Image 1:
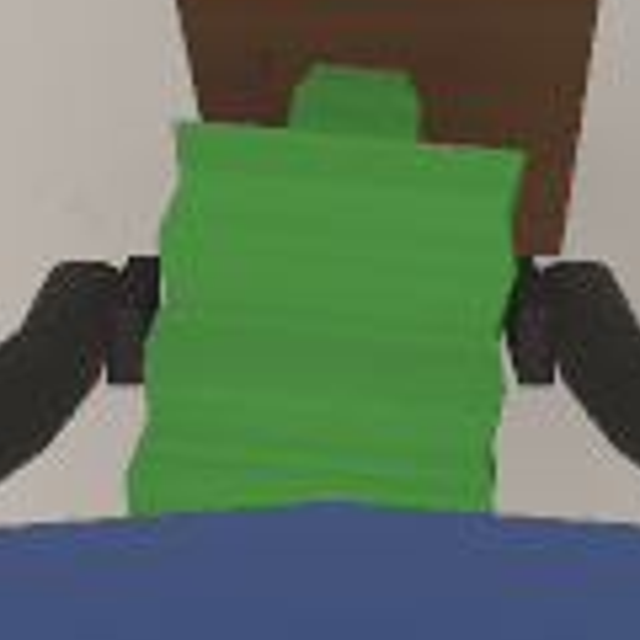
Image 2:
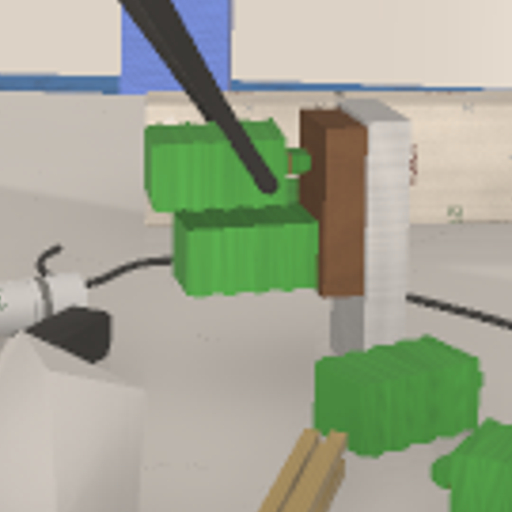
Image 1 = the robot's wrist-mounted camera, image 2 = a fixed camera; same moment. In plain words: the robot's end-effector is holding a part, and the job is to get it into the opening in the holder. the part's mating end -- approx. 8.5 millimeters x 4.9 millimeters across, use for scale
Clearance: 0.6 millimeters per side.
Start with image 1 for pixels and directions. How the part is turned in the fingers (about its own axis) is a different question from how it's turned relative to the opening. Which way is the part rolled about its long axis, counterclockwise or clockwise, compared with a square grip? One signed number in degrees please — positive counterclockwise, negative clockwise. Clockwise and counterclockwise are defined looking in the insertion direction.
0
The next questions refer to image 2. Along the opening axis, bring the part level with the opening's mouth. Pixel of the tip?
(309, 159)
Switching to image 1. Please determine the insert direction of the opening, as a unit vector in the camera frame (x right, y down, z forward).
[0.02, -0.93, 0.36]
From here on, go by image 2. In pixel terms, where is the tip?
(308, 159)
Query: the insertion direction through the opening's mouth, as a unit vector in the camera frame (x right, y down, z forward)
[0.95, -0.01, 0.32]
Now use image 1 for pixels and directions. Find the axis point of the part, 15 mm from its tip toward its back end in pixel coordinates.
(337, 287)
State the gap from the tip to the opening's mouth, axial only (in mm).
0.4
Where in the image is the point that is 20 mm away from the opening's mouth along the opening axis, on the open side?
(331, 352)
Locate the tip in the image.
(359, 78)
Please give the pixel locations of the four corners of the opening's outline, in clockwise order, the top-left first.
(264, 52), (409, 52), (409, 91), (269, 91)
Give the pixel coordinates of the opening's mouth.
(338, 72)
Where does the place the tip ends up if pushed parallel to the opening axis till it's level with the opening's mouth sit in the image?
(359, 73)
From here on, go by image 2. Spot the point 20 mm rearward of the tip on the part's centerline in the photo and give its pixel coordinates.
(234, 163)
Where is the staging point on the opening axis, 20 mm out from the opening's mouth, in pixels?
(236, 161)
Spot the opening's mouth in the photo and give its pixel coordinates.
(308, 158)
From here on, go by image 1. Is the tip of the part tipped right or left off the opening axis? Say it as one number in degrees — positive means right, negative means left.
5
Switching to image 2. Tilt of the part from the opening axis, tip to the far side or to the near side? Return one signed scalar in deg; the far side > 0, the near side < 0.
-5
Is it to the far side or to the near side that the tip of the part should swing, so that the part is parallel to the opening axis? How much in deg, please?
5° to the far side
